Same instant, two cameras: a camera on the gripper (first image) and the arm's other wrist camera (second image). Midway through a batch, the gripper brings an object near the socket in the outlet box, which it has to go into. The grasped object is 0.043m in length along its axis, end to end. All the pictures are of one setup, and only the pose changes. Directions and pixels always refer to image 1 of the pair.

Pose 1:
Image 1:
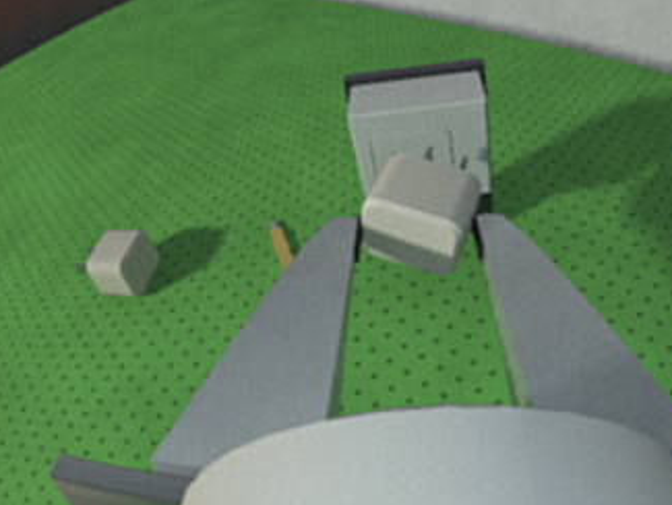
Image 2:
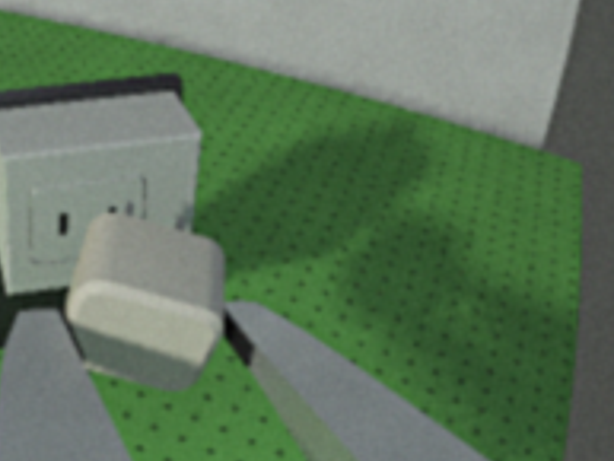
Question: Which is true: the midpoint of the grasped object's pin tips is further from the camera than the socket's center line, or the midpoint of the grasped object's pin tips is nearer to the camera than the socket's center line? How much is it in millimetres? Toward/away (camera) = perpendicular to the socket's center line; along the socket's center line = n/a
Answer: 8.8 mm nearer
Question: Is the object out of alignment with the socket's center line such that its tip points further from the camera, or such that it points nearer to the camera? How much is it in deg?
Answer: 0°
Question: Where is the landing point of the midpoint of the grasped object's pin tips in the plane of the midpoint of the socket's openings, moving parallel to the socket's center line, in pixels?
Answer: (444, 136)
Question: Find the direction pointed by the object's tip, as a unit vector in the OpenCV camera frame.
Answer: [0.33, -0.57, 0.75]

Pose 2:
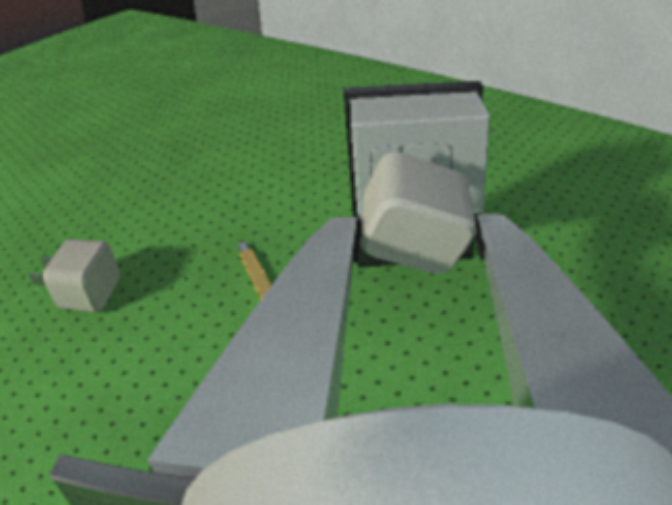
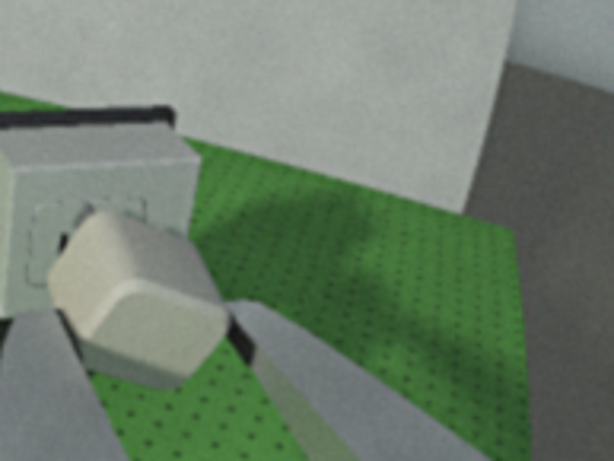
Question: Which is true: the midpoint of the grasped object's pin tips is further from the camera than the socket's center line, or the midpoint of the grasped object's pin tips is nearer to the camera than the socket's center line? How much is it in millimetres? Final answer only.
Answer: 11.0 mm nearer
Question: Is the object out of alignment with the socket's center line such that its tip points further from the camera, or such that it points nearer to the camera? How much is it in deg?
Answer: 5° nearer
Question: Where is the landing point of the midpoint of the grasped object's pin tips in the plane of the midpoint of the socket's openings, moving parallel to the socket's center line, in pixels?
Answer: (411, 147)
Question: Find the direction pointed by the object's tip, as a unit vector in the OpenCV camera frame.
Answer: [-0.01, -0.56, 0.83]
